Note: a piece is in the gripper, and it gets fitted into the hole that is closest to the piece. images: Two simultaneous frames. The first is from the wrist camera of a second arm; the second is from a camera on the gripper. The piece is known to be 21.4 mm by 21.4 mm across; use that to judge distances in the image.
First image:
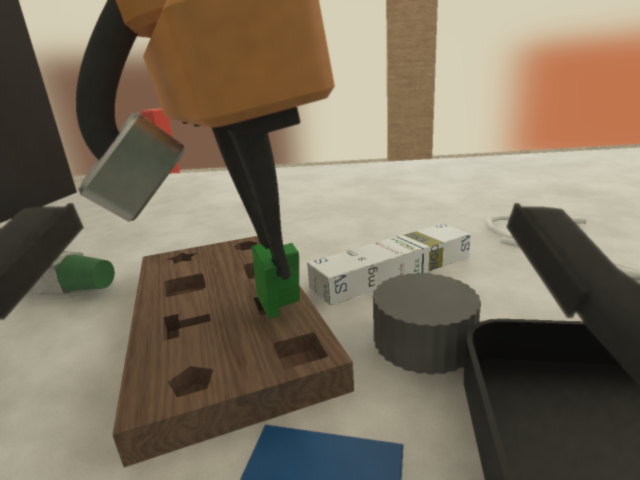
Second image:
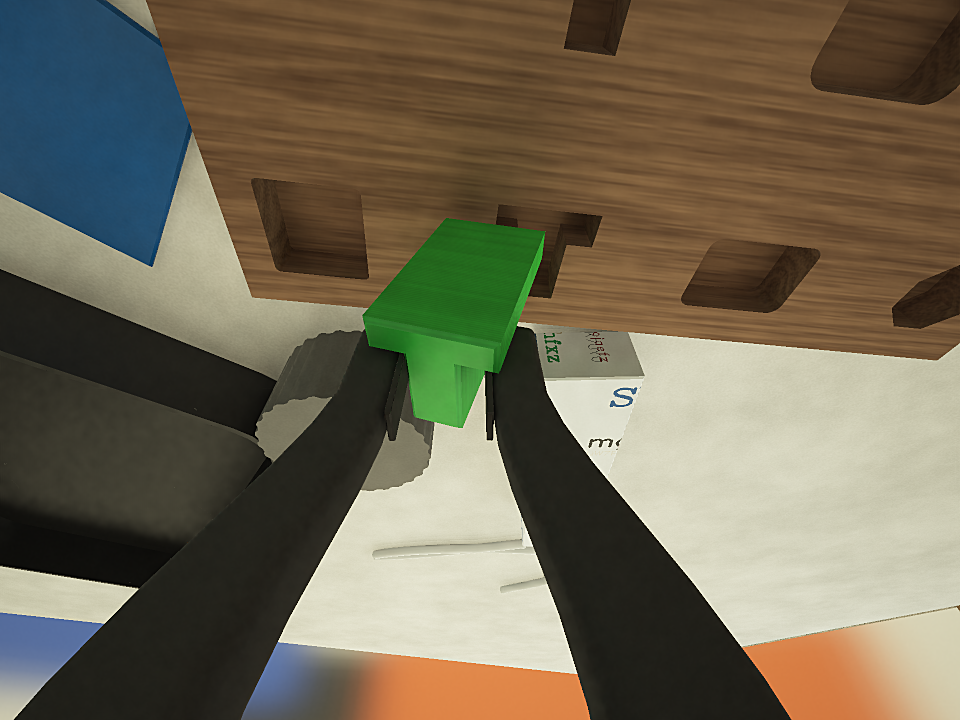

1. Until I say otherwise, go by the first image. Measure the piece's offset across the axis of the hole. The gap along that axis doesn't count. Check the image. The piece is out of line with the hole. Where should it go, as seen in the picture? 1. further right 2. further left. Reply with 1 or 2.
2

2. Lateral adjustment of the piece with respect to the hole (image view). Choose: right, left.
Left

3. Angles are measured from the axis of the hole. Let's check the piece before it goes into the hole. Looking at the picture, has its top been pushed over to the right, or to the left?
Right

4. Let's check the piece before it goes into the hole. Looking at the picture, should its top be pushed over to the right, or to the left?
Left

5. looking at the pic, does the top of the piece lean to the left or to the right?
right

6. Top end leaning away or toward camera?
toward

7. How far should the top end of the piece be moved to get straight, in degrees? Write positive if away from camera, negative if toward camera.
+16°

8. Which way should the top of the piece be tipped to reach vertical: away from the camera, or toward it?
away

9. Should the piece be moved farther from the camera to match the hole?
Yes

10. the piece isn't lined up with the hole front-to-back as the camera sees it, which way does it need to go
back, away from the camera

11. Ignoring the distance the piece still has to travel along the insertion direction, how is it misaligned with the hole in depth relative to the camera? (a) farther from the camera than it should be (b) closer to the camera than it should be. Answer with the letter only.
b

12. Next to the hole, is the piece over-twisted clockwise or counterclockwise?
counterclockwise

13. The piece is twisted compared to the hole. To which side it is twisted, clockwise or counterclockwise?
Counterclockwise
